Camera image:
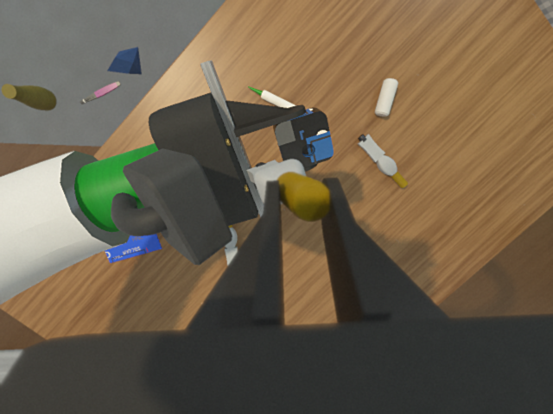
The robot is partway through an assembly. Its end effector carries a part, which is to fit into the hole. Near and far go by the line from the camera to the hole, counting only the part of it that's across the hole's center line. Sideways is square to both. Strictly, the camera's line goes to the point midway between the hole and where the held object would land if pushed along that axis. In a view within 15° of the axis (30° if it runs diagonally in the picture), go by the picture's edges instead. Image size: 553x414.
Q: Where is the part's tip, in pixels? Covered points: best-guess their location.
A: (261, 169)
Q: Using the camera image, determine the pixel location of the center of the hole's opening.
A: (308, 150)
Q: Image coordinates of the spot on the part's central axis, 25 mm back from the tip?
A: (268, 174)
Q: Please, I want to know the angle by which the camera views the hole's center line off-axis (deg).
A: 21
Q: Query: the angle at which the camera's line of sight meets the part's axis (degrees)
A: 10
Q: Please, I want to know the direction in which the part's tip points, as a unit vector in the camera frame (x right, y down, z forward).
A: [-0.23, -0.23, 0.95]
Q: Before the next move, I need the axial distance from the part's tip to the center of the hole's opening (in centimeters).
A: 2.29
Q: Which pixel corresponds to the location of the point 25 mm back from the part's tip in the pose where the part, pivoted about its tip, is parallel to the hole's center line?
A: (263, 187)
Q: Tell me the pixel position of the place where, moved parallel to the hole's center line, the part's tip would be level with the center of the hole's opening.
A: (260, 157)
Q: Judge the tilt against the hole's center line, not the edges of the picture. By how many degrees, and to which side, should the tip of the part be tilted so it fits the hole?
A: 11° to the right
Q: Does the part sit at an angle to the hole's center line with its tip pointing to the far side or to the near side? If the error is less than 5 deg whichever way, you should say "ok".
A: Far side
